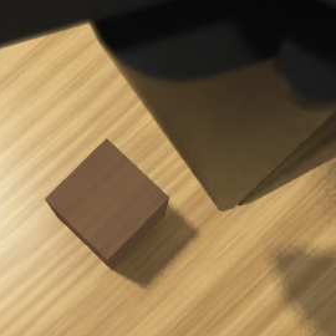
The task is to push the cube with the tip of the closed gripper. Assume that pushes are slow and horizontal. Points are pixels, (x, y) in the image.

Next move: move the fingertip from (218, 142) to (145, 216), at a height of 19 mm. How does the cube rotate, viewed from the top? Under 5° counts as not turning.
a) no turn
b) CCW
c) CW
c
